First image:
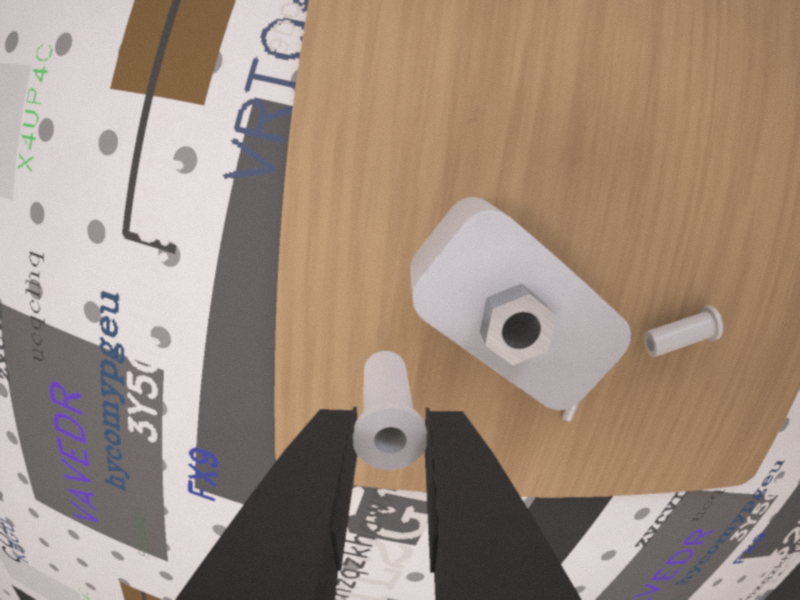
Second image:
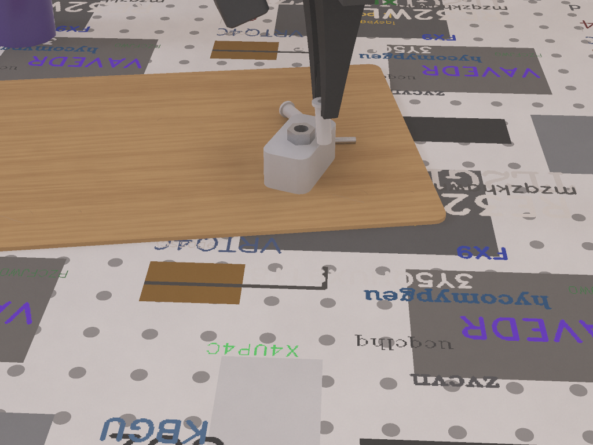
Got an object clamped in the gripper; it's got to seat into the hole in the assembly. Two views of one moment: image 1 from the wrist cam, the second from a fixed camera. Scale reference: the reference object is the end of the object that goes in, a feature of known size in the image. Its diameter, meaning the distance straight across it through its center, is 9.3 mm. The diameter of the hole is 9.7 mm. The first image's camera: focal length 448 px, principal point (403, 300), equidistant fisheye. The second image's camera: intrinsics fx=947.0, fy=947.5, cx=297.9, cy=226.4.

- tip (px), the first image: (385, 370)
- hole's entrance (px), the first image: (521, 330)
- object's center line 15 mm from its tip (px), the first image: (387, 403)
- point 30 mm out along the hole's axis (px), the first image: (561, 398)
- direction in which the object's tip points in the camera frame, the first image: [-0.07, -0.28, 0.96]
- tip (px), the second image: (324, 141)
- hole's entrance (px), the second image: (301, 128)
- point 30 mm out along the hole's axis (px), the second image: (301, 86)
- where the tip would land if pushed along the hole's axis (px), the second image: (324, 150)
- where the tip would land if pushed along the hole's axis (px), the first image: (385, 357)
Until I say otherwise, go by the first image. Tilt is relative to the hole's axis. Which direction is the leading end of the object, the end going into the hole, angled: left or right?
left
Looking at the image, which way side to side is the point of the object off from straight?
Left
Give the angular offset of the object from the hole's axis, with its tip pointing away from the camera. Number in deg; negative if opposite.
2.4
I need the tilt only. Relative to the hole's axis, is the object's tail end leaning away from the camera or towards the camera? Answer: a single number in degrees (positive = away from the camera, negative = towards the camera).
-2.4
